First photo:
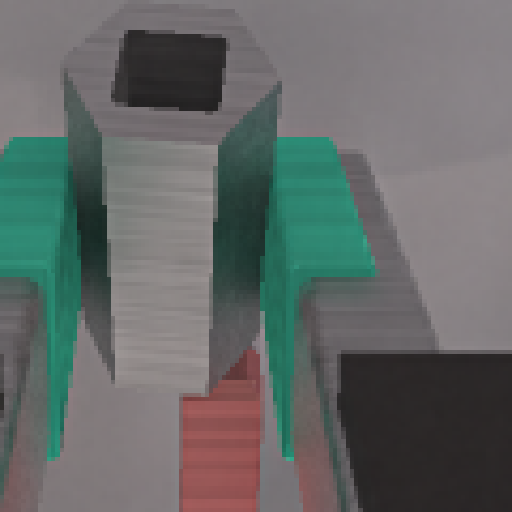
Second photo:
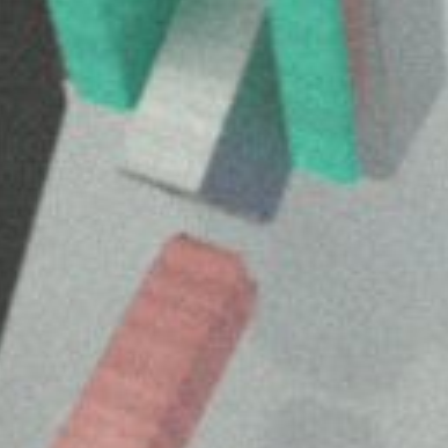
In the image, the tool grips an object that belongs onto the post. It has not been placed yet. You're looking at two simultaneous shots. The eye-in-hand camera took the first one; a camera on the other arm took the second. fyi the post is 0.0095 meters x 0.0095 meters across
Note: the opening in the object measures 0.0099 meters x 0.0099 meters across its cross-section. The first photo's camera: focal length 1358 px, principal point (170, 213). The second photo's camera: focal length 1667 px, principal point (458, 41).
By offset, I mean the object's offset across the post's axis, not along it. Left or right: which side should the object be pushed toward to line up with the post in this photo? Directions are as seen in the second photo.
right

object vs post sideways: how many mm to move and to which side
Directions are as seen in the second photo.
6 mm, right

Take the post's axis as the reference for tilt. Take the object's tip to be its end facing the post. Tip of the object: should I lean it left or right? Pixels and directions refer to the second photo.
Left.

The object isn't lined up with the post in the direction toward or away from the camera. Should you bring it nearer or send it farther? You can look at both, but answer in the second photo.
Nearer

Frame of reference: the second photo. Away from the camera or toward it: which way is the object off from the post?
away

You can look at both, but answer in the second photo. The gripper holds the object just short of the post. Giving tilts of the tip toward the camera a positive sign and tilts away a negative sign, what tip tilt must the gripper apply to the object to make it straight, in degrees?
+19°

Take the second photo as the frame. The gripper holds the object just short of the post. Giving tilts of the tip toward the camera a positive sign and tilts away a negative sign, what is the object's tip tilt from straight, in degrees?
-19°

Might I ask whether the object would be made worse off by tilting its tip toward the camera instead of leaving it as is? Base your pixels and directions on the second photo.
No
